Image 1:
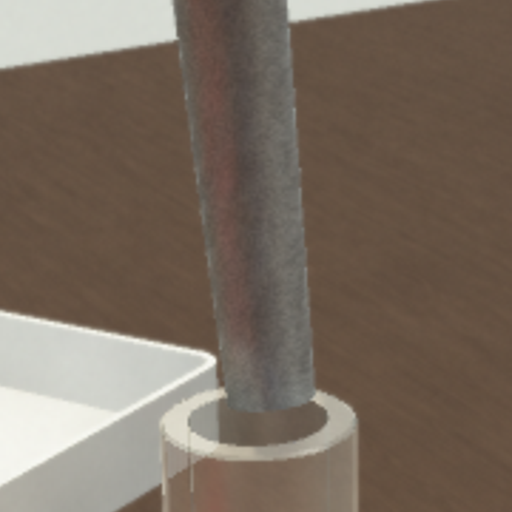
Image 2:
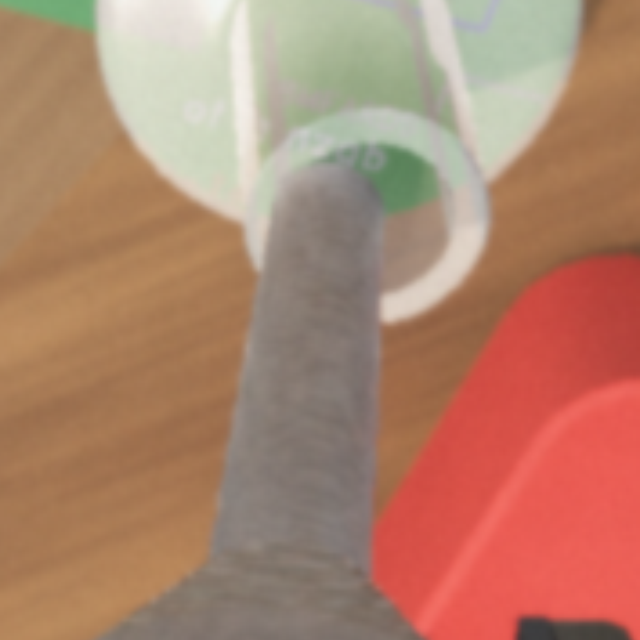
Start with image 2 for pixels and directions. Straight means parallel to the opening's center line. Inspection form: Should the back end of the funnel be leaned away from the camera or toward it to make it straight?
The back end should be leaned 3° toward the camera.

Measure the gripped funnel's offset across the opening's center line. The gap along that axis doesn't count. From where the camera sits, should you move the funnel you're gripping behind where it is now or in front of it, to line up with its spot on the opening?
Behind

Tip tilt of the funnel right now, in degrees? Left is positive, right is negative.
-7°

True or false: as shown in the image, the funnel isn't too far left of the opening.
False

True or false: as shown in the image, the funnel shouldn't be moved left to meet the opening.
True
